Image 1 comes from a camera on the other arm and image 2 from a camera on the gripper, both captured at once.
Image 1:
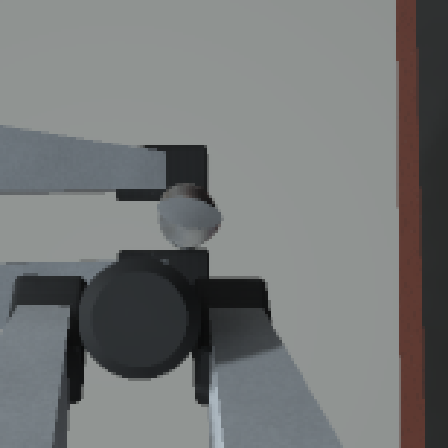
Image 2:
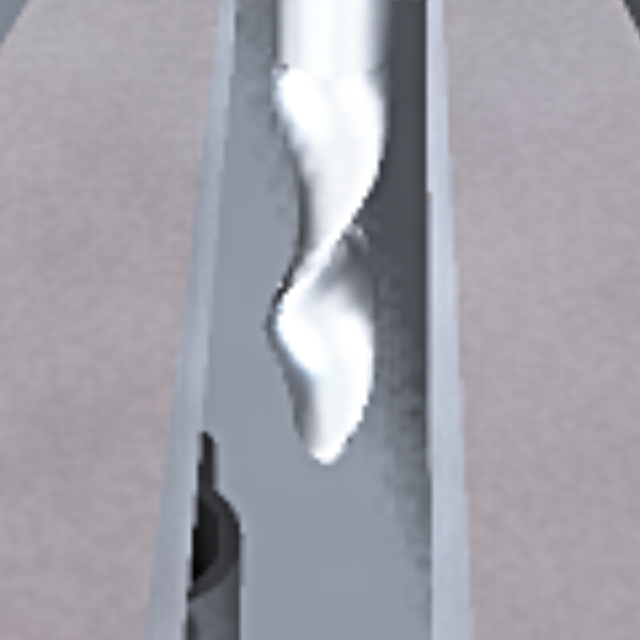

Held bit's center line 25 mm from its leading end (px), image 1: (188,218)
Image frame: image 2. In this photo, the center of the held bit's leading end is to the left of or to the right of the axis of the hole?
Right
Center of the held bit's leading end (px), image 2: (319,421)
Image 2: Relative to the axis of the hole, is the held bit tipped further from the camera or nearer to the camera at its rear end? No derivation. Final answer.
Further
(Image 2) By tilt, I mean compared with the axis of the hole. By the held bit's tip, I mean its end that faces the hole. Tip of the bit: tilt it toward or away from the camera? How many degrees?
Away, 2°
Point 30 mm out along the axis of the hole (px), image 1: (139,301)
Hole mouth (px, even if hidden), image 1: (139,308)
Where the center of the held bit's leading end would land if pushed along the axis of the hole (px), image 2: (317,475)
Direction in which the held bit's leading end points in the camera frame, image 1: [-0.05, 0.03, -1.00]
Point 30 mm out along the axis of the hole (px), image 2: (152,295)
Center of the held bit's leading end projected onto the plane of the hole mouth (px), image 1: (191,211)
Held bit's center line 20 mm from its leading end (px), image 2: (324,256)
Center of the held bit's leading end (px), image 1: (189,212)
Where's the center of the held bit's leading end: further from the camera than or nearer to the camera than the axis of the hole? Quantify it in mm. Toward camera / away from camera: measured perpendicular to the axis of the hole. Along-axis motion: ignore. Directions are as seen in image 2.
7.5 mm further
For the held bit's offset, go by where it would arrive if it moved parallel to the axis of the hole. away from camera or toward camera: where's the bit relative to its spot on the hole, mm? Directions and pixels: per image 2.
away from camera, 7.5 mm
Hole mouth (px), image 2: (157,537)
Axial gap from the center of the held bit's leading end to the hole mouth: 7.2 mm
